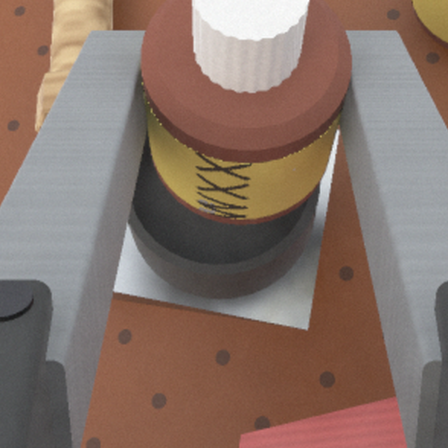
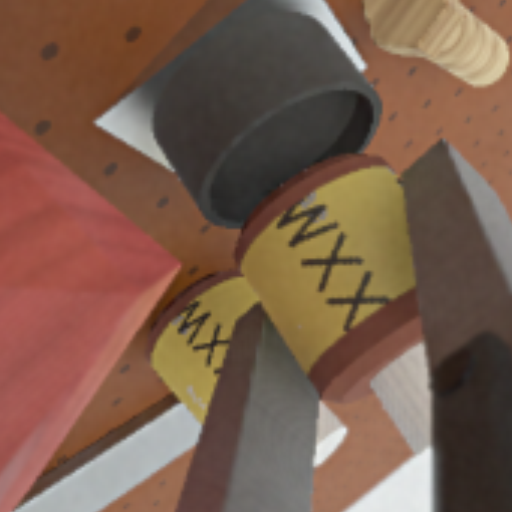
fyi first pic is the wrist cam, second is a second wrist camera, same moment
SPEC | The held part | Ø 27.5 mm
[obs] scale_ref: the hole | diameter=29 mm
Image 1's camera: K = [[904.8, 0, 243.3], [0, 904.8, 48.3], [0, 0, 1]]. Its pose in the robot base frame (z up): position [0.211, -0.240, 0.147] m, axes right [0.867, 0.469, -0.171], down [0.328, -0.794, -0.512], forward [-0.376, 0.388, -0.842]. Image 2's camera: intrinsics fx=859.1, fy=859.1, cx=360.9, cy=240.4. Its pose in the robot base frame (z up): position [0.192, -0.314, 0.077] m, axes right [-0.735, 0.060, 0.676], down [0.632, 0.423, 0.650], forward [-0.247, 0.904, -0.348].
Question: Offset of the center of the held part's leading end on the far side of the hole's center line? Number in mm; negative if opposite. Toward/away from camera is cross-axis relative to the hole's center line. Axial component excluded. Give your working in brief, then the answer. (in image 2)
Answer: Image 2: leading end at [306, 203], hole at [294, 159]
Image 1: leading end at [240, 145], hole at [219, 174]
Let g be the gap along the axis, d the offset away from image 2's camera, and s the offset to the right in image 2
s ≈ -2.4 mm
In image 2 it looks 6.5 mm out along the axis: 0.89 g + 0.45 d = 6.5
In image 1 it looks 4.2 mm out along the axis: 0.37 g + 0.86 d + 0.35 s = 4.2
Solving: g = 5.5 mm, d = 3.5 mm
Answer: +3.5
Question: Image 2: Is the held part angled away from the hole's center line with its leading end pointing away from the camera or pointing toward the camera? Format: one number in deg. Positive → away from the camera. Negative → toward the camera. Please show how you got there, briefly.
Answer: If it were straight, the held part would be seen about 66° from end-on
It's seen about 70° from end-on
Its rear end leans 70 - 66 = 4° away from the camera, so its leading end points toward the camera
Answer: -4
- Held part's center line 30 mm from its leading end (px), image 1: [247, 39]
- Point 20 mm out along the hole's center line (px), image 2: [367, 262]
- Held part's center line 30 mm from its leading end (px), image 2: [416, 367]
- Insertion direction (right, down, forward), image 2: [-0.55, -0.76, 0.34]
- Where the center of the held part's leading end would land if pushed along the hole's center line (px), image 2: [287, 177]
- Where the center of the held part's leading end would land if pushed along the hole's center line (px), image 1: [240, 158]
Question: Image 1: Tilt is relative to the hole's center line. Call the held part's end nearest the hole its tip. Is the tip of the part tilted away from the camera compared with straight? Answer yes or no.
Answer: no
